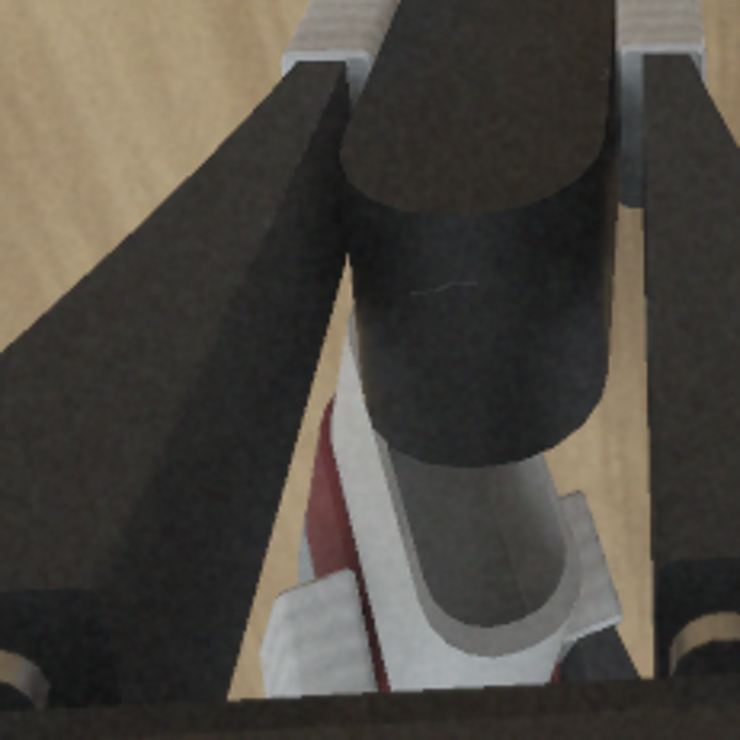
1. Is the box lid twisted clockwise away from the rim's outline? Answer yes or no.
Yes

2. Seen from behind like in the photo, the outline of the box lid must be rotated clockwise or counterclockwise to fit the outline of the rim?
counterclockwise

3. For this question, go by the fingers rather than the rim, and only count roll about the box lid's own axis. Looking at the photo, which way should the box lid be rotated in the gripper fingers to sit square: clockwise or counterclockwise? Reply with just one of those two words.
counterclockwise

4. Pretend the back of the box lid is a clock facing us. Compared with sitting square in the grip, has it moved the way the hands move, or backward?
It has moved the way the hands move, 2°.

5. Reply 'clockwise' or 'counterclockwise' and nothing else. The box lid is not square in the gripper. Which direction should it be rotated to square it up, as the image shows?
counterclockwise

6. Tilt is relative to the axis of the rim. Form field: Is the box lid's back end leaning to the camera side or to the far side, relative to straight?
The back end leans 8° to the far side.

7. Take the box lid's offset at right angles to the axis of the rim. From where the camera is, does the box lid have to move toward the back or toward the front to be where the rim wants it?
front

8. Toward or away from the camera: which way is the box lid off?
Away from the camera

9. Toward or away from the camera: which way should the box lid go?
Toward the camera

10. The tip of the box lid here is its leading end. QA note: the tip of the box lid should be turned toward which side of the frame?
Left

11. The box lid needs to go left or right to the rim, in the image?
Left

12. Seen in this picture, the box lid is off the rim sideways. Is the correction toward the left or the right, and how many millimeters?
Toward the left, 0.9 mm

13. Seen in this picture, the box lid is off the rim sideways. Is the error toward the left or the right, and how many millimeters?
Toward the right, 0.9 mm
